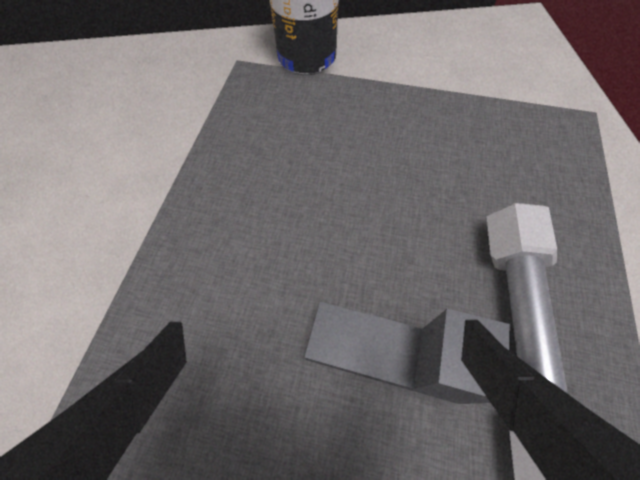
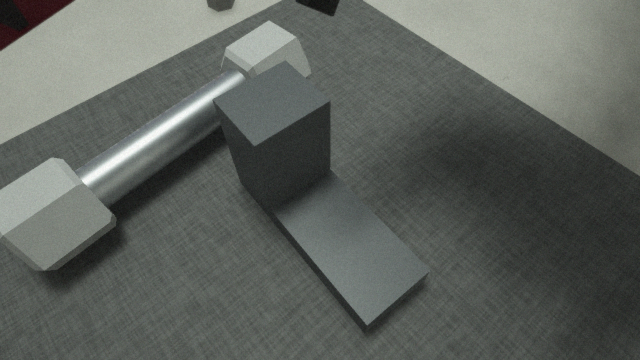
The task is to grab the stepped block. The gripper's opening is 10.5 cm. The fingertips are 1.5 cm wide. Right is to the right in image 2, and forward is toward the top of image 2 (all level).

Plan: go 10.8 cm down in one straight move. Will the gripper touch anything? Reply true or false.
true
